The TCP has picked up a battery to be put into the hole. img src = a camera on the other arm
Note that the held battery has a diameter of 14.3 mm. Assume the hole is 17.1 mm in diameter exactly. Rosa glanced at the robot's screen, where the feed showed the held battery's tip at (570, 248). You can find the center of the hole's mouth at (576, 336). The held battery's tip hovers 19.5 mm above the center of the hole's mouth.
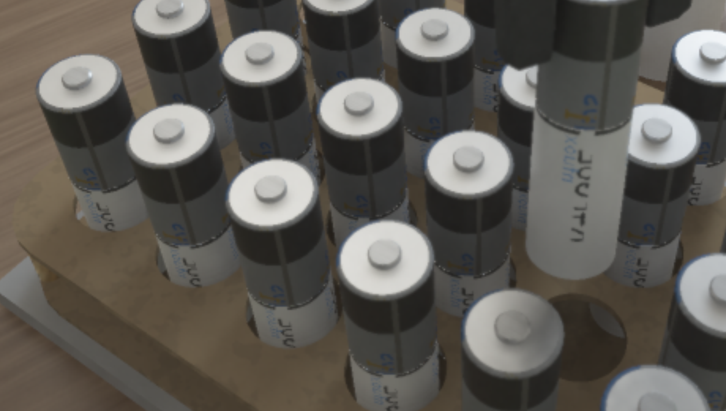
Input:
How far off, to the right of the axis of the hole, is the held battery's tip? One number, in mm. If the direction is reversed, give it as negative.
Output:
-2.6
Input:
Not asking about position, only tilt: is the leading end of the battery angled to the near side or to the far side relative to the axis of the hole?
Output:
Near side
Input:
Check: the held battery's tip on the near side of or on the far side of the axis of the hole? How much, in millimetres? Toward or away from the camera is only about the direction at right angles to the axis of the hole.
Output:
Far side, 3.4 mm
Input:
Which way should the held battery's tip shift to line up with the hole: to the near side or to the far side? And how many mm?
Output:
Near side, 3.4 mm
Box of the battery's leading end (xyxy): [525, 218, 614, 281]
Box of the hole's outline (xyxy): [526, 293, 626, 381]
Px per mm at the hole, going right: 5.9
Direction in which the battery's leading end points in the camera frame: [-0.01, 0.83, 0.56]
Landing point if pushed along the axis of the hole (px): (563, 316)
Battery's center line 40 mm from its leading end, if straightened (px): (588, 69)
